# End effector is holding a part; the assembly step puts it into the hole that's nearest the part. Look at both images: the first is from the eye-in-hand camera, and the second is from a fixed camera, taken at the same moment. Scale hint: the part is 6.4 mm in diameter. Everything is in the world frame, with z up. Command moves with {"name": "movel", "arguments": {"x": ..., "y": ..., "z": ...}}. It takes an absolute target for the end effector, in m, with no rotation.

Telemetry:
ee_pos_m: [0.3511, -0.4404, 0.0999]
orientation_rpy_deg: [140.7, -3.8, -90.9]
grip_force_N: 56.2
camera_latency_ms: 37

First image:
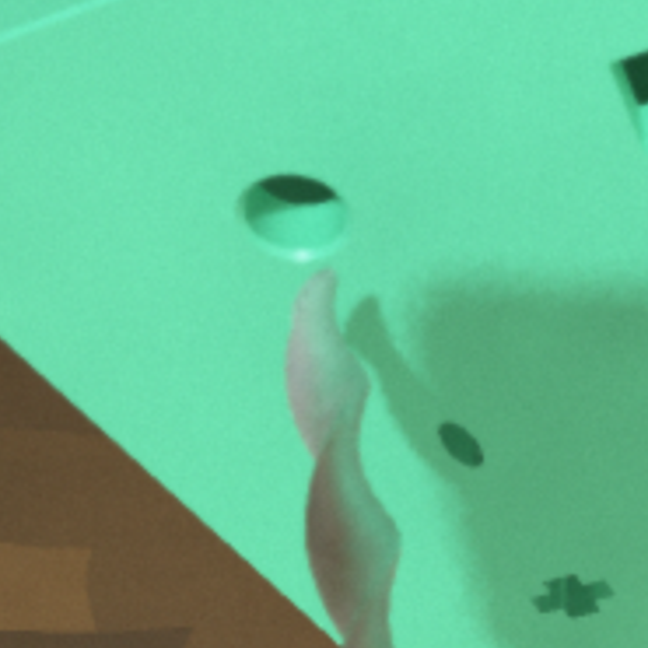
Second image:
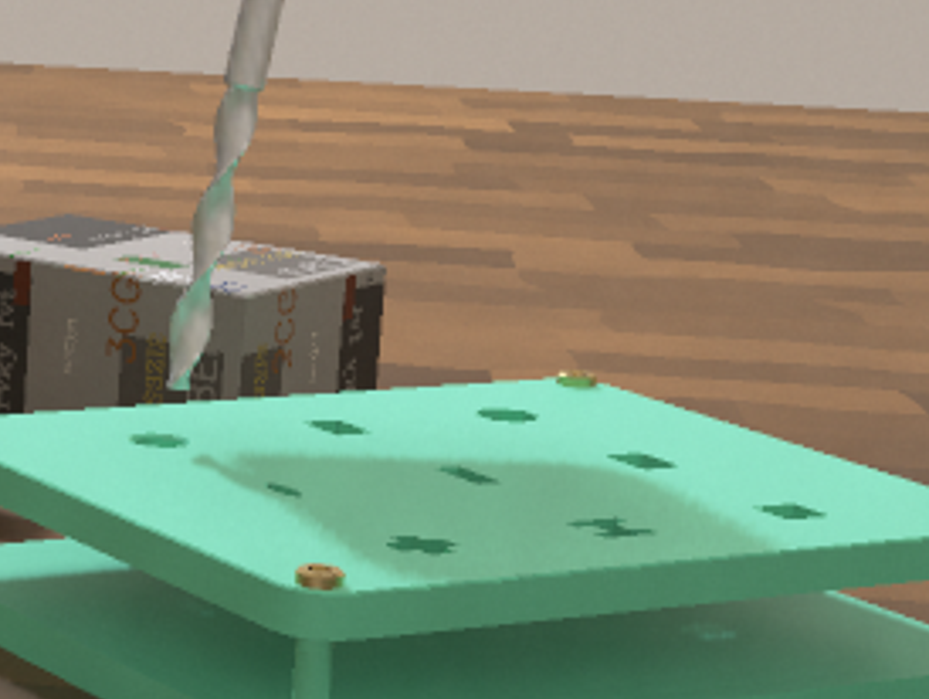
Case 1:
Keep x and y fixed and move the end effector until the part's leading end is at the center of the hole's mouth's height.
{"name": "movel", "arguments": {"x": 0.3511, "y": -0.4404, "z": 0.0915}}
